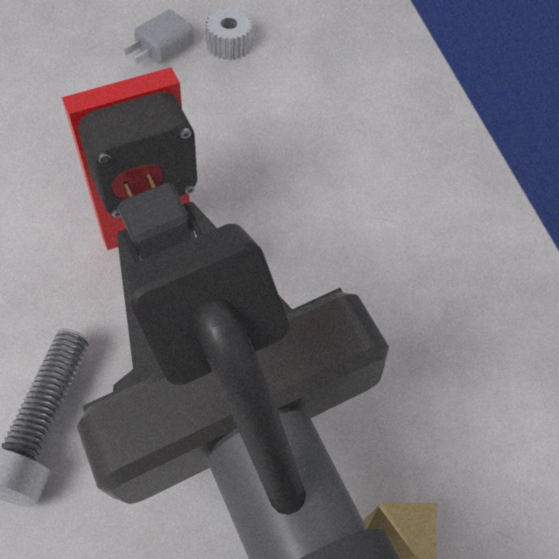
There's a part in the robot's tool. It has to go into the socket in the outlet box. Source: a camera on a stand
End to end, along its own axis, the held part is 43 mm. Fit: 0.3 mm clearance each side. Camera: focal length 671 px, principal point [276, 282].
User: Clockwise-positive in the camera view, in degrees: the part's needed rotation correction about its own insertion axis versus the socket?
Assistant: 7°
